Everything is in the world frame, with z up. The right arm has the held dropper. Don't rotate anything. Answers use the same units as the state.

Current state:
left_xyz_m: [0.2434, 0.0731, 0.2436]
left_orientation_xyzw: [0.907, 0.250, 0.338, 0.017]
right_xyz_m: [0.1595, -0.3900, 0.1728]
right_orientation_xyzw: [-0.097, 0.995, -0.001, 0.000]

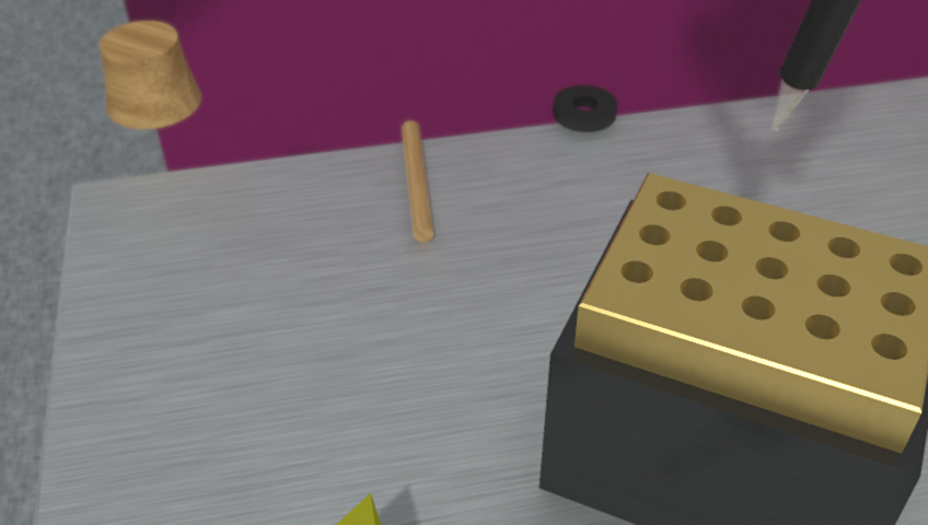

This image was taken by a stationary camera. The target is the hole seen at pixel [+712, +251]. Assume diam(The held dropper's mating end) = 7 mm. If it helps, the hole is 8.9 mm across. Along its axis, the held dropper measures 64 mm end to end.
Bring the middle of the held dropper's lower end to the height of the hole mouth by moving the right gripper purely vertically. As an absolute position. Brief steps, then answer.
Now at [0.1595, -0.3900, 0.1728]
Move by [0.0000, 0.0000, -0.0470]
x: 0.1595 + 0.0000 = 0.1595
y: -0.3900 + 0.0000 = -0.3900
z: 0.1728 - 0.0470 = 0.1258
Answer: [0.1595, -0.3900, 0.1258]
